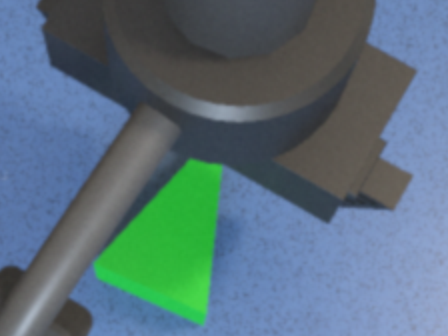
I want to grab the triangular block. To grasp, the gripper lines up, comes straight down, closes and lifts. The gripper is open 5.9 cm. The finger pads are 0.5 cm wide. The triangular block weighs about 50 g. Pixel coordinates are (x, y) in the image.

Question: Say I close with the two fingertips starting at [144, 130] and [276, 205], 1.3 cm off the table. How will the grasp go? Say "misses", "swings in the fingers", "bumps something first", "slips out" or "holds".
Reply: holds
